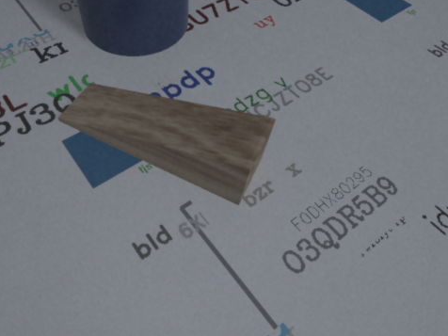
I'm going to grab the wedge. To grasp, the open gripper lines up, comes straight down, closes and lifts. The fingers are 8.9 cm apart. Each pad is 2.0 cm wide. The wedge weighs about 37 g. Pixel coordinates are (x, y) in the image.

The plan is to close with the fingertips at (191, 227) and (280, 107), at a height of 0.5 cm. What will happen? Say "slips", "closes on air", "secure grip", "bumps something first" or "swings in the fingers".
secure grip
